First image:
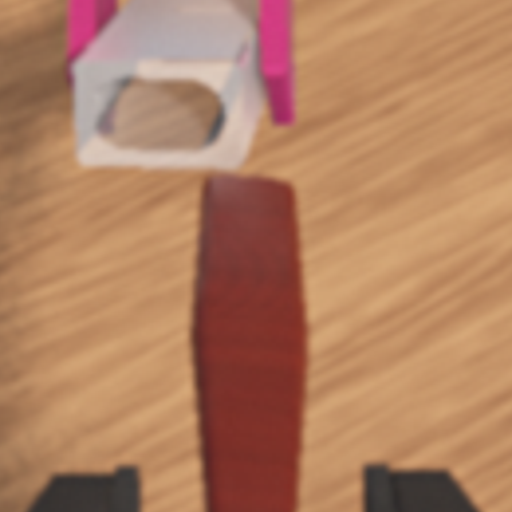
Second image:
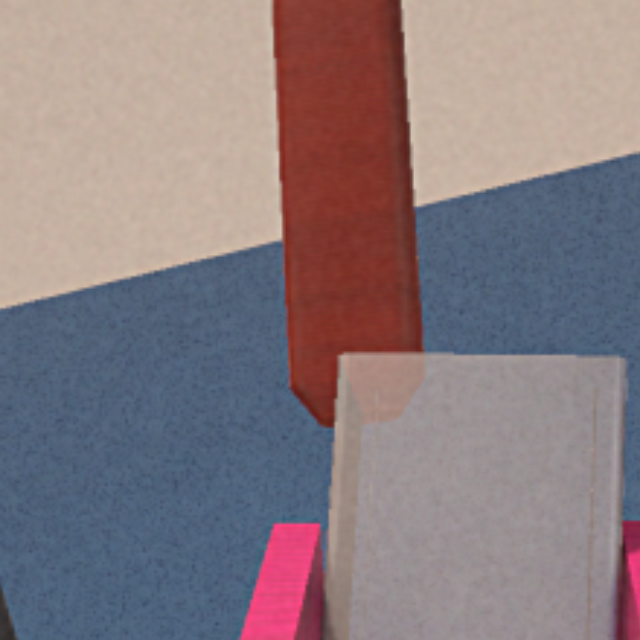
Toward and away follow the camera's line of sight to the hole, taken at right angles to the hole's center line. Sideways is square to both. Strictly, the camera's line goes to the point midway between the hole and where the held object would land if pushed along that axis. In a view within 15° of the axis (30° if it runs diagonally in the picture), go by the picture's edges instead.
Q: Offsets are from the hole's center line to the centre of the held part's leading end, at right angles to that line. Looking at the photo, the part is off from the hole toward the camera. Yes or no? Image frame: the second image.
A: No
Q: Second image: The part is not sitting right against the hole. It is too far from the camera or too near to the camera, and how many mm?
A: Too far from the camera, by 12.3 mm.
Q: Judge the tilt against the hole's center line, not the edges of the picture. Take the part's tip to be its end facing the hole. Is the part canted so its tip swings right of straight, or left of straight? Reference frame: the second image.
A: Right
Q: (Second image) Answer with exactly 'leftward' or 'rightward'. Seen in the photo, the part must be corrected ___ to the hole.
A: rightward
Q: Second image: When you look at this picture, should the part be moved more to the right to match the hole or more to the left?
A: right
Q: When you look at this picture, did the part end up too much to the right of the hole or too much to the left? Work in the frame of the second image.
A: left
